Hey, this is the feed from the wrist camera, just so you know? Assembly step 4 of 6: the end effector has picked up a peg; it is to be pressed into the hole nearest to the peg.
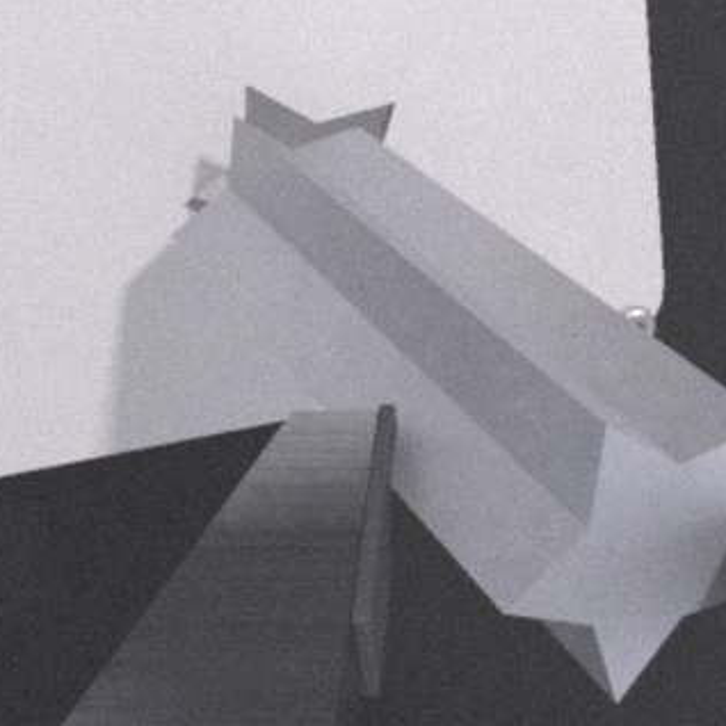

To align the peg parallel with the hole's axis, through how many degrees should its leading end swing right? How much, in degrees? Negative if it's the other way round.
18.4

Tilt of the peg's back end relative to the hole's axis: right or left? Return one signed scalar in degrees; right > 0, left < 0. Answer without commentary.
18.4

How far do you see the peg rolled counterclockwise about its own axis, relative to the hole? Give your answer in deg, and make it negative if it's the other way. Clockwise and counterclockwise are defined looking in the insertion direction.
-4.6

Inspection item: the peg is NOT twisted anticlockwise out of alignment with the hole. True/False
True

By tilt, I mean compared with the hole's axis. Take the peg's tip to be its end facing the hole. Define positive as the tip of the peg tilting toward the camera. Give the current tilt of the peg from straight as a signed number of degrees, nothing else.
-5.3

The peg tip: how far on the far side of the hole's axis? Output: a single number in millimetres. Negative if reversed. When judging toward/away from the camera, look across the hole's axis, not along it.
-2.6

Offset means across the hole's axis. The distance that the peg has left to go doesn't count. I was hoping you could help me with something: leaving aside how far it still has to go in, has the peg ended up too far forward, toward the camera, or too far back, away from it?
forward

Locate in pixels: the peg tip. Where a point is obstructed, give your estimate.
(280, 208)

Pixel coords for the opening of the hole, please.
(306, 184)

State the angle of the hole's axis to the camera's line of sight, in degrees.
27.6 degrees

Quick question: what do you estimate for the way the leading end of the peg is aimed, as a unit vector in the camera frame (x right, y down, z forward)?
[-0.50, -0.31, 0.80]

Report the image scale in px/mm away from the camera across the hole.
6.0

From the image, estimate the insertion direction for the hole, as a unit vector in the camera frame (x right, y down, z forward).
[-0.21, -0.46, 0.86]

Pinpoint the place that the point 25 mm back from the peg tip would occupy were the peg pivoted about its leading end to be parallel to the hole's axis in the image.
(291, 302)

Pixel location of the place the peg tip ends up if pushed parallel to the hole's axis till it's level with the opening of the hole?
(276, 172)
